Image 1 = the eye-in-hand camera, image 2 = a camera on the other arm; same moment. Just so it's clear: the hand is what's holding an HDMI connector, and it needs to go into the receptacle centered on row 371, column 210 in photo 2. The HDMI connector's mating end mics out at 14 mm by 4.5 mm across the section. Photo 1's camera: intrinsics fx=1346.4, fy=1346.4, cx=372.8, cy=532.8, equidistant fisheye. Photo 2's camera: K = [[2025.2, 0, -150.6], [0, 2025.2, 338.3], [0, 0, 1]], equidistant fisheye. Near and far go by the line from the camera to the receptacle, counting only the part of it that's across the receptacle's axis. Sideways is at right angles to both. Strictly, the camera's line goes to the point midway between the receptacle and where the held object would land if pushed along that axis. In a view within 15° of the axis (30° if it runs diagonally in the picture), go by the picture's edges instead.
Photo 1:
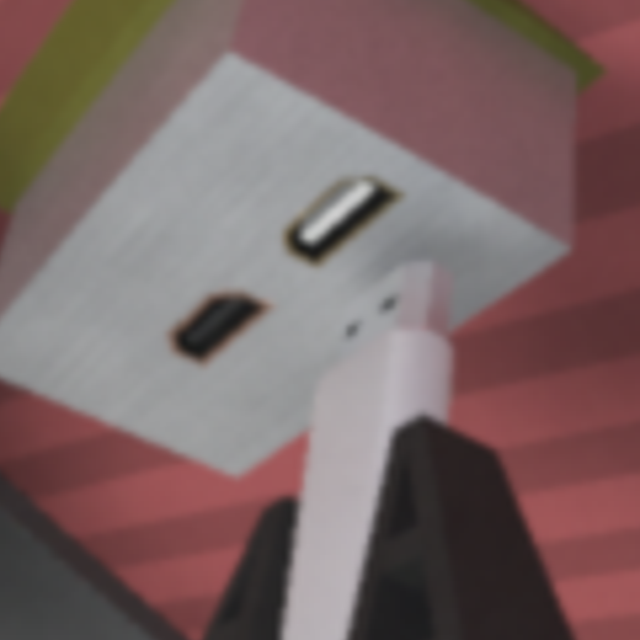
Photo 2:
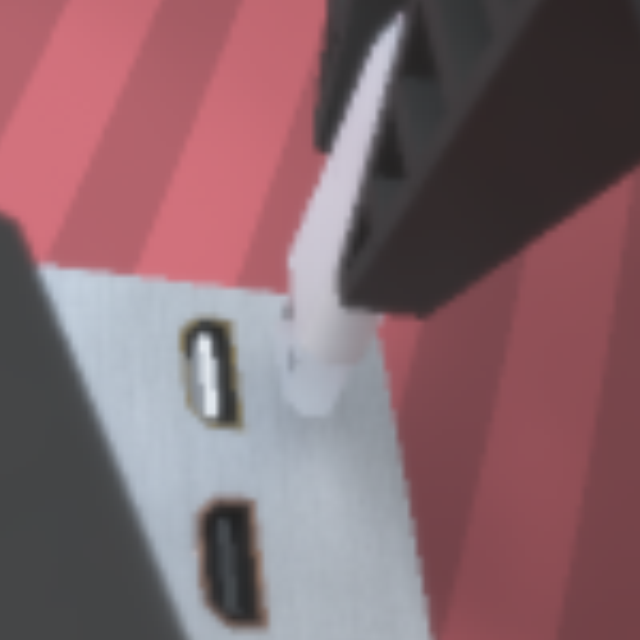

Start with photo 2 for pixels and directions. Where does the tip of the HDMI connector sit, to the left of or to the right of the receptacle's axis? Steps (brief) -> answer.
Tip at (299, 365), receptacle at (210, 371)
Gap along the axis ≈ 3.9 mm
Pushed straight in, it lands at (289, 389)
Its miss has a component of 79.6 px to the right
Scale that way ≈ 9.45 px/mm
Offset = 79.6 / 9.45 = 8.4 mm
Answer: Right

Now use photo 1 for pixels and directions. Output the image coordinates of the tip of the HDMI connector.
(392, 292)

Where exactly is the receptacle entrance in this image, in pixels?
(335, 219)

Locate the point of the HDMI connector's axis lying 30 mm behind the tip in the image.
(362, 559)

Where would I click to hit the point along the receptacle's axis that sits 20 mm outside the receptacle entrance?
(308, 385)

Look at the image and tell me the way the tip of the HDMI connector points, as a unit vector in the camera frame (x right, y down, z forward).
[0.10, -0.89, 0.45]

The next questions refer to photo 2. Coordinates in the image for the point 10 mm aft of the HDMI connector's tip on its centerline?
(328, 300)

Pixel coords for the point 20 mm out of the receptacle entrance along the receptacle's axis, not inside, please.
(261, 238)

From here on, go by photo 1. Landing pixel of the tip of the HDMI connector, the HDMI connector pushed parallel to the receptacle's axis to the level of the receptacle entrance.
(396, 262)

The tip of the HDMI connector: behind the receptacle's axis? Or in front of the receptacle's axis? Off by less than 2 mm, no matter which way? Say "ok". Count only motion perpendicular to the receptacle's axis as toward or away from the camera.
Behind

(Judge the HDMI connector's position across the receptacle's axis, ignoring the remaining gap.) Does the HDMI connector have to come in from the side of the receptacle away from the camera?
Yes
